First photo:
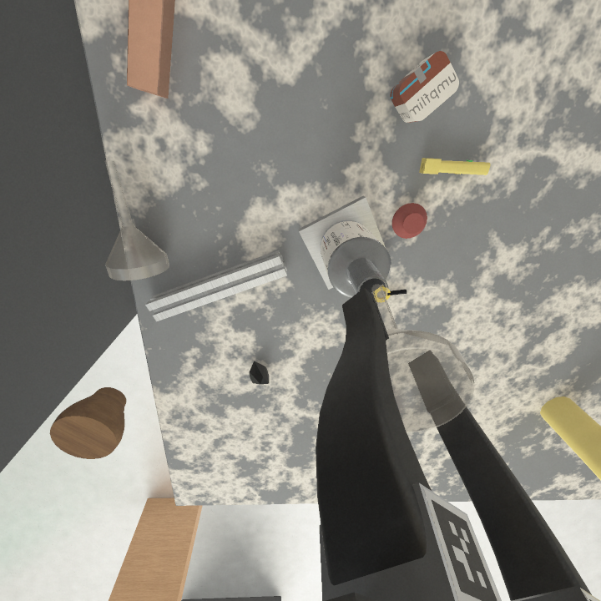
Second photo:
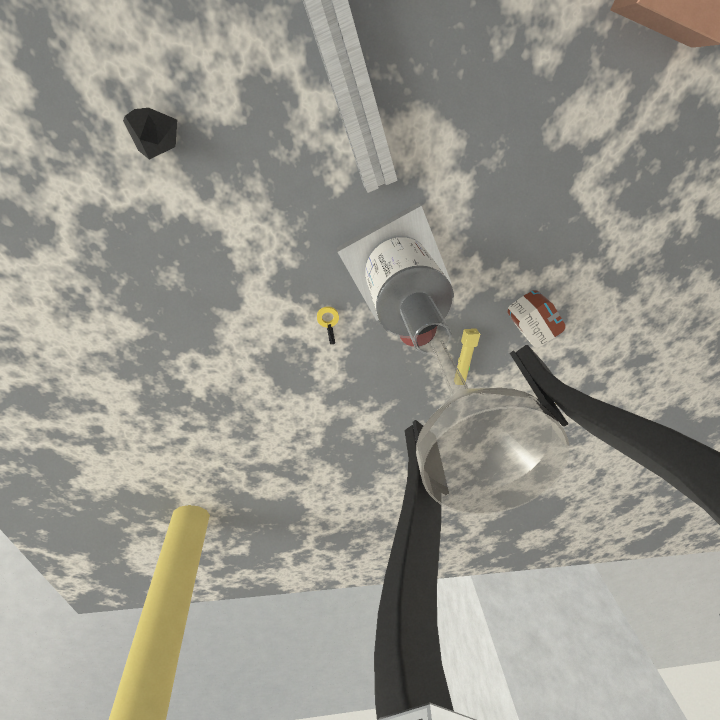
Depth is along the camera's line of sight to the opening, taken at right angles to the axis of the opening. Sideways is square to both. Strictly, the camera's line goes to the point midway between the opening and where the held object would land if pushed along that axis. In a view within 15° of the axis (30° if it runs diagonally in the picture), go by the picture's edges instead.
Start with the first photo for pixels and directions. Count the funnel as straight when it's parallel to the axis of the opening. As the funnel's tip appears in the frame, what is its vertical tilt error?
Tip tilted up
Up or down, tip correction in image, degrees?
Down 4.3°
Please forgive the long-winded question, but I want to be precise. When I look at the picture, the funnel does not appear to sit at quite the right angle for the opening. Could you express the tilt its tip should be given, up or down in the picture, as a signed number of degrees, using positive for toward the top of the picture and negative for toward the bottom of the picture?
-4.3°
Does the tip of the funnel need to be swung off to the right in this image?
No.
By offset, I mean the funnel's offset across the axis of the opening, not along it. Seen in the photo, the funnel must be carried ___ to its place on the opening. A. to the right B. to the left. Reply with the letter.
B
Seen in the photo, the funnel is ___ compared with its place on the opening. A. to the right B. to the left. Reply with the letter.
A
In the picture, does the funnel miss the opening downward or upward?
It misses upward in the picture.
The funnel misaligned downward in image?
No
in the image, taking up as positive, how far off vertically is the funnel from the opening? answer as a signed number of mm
+2.3 mm
